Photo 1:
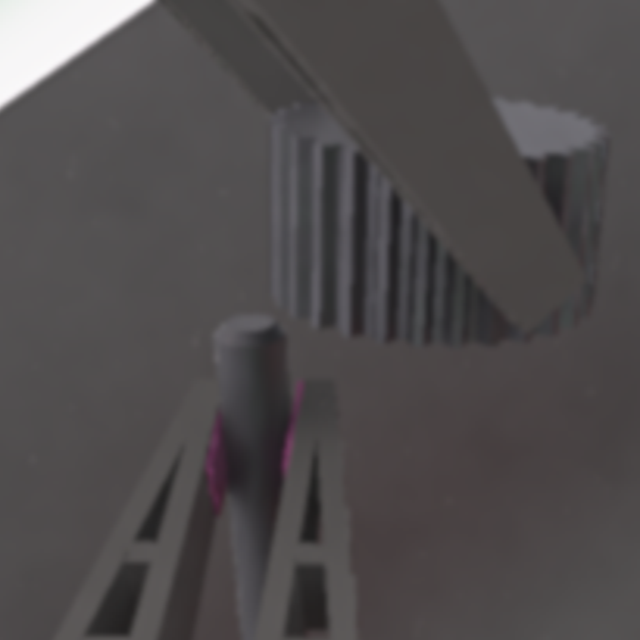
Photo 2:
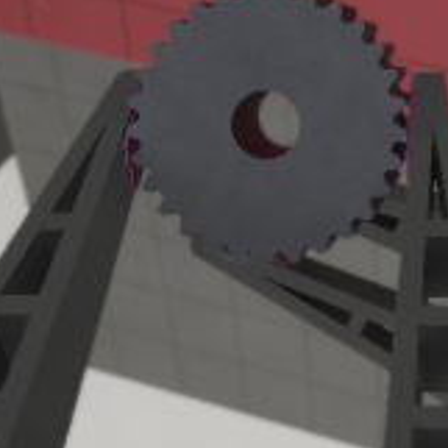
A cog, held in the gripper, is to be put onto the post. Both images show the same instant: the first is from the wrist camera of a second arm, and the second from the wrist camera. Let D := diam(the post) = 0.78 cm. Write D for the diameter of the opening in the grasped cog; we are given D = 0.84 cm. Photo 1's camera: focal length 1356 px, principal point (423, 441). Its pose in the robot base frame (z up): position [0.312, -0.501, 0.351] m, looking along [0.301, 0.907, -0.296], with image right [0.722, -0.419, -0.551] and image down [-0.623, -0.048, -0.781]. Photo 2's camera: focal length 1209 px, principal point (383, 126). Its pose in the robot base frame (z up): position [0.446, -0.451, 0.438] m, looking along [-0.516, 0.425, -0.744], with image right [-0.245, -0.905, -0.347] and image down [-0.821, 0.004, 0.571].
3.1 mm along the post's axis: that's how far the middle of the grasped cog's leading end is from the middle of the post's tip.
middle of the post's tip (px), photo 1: (249, 322)
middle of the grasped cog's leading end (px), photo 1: (431, 292)
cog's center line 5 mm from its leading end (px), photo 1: (434, 246)
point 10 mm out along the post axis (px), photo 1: (242, 232)
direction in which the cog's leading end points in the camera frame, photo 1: [-0.04, 0.91, 0.41]
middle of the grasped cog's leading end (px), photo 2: (289, 115)
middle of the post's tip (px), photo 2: (237, 239)
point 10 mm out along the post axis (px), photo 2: (221, 256)
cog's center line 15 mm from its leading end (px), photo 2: (269, 123)
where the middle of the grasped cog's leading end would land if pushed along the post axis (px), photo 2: (293, 113)
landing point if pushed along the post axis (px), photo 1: (432, 320)

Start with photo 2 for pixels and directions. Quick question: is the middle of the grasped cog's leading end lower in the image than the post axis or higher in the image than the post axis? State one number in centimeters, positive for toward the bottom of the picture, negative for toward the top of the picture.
-1.8

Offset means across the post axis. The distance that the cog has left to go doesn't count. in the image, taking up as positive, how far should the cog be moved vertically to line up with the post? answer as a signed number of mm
-18 mm

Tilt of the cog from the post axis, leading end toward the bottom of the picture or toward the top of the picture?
down

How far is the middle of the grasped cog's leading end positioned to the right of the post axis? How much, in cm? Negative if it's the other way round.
+0.8

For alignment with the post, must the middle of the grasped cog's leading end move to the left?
yes

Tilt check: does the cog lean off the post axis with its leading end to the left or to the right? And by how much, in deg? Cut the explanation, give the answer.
0°
